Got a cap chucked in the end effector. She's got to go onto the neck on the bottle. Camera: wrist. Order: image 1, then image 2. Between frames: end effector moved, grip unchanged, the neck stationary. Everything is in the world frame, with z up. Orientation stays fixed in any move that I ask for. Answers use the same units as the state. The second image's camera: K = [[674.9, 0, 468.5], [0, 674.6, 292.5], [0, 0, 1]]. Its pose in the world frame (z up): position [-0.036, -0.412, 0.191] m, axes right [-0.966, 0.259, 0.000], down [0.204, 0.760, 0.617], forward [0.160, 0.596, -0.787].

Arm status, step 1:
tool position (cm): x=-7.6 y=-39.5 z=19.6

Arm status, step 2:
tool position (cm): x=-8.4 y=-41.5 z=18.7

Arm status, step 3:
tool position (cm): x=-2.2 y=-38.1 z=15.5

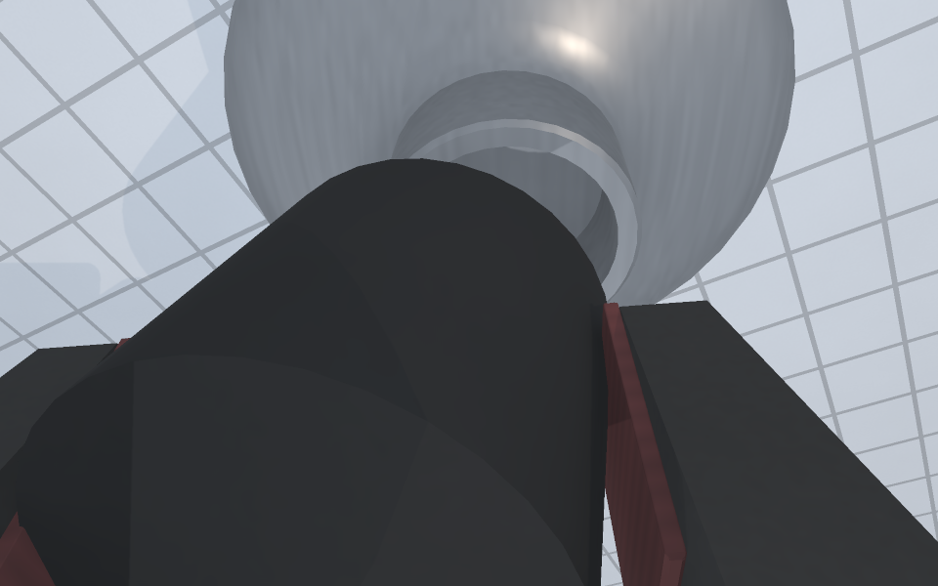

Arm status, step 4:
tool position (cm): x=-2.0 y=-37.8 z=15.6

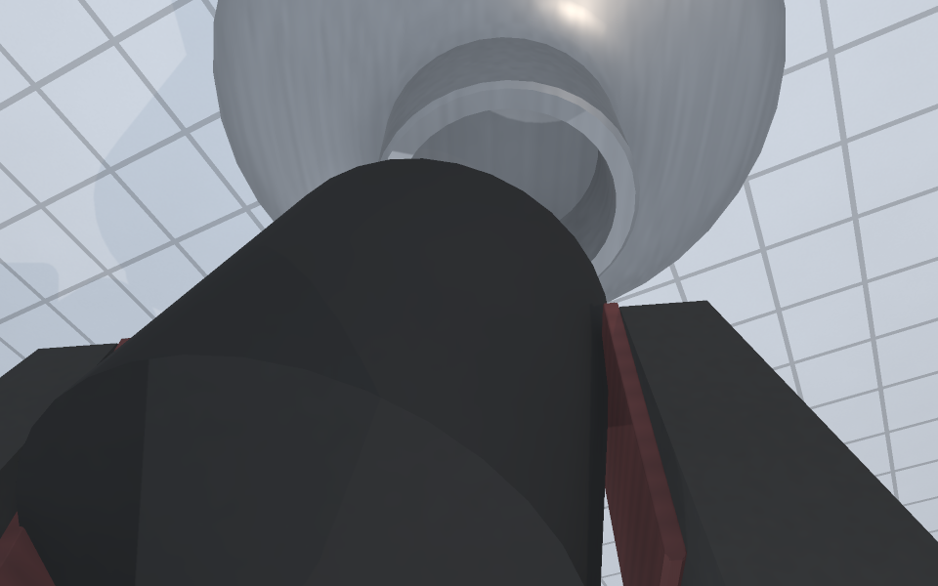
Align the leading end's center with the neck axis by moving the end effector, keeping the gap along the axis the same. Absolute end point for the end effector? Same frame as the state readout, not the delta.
x=-2.7 y=-37.8 z=15.6

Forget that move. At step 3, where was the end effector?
x=-2.2 y=-38.1 z=15.5
